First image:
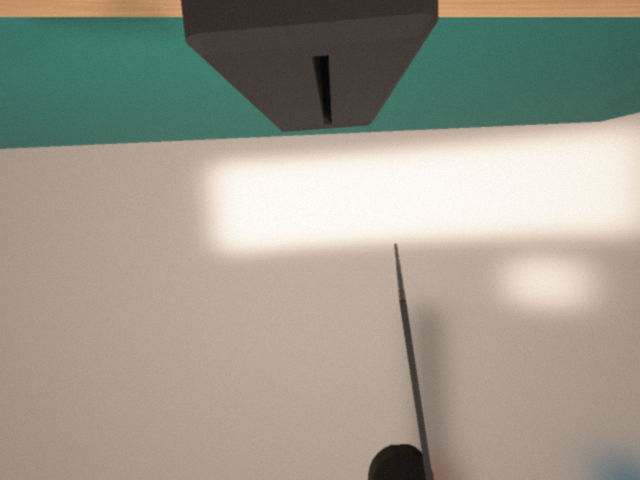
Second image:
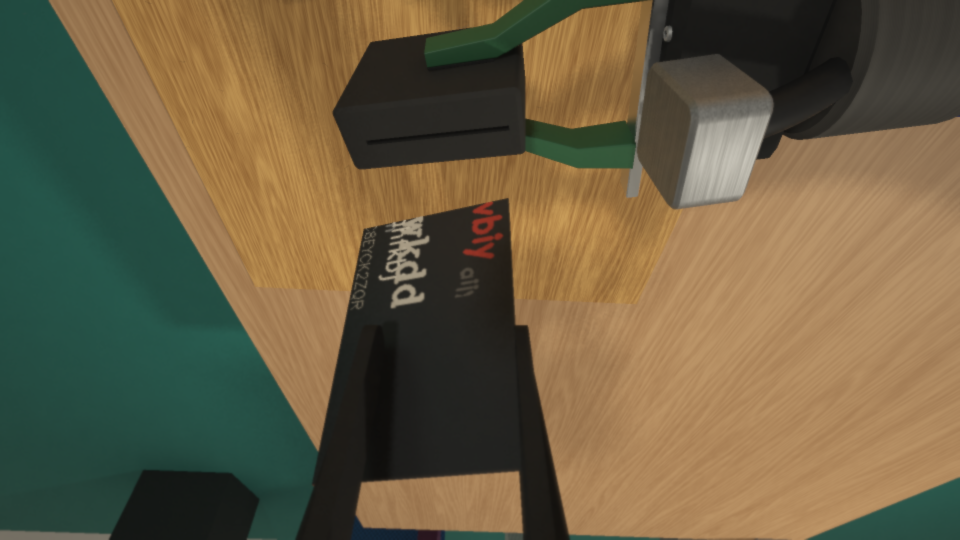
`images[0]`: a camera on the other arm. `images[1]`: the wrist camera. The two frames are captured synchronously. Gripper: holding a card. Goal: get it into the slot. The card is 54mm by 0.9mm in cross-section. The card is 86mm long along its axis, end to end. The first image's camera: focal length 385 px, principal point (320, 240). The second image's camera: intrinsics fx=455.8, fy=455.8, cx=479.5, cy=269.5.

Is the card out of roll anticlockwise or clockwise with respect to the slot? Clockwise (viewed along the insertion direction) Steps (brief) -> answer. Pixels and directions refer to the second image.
Across its tip, its midline runs from (367, 228) to (504, 199)
Matched to the slot, that would run from (363, 222) to (506, 206)
So it's rolled about 8° anticlockwise
So: Anticlockwise

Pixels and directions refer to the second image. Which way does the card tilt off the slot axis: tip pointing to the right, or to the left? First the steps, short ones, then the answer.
Tip at (433, 214)
50 mm back along its center line: (423, 342)
If it were straight, that would be at (410, 334)
The difference has a component of 15.0 px to the right
At about 3.58 px/mm, that's 15.0 / 3.58 = 4.2 mm
Its tail end leans asin(4.2 / 50) = 5° that way, so its tip points to the left
So: Left

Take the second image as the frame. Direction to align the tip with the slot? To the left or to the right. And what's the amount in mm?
Left, 5.0 mm

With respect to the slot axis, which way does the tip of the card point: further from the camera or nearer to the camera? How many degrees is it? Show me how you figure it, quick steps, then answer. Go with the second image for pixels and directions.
If it were straight, the card would be seen about 42° from end-on
It's seen about 47° from end-on
Its tail end leans 47 - 42 = 5° further from the camera, so its tip points nearer to the camera
So: Nearer, 5 degrees

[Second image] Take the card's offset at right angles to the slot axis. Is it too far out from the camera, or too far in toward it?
Too far out from the camera, 11.0 mm.

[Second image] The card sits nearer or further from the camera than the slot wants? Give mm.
Further, 11.0 mm.

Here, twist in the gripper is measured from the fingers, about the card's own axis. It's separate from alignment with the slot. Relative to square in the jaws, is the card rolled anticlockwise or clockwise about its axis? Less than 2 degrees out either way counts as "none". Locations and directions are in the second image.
Anticlockwise
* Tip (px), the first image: (397, 261)
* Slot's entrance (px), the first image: (325, 103)
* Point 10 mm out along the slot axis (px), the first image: (329, 157)
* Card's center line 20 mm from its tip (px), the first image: (412, 358)
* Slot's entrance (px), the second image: (436, 135)
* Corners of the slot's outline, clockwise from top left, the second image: (366, 140), (507, 125), (508, 130), (368, 145)
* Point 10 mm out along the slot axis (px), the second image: (432, 150)
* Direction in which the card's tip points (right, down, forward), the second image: [0.00, -0.80, 0.60]
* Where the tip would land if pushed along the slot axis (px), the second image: (443, 162)
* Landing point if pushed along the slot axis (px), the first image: (391, 97)
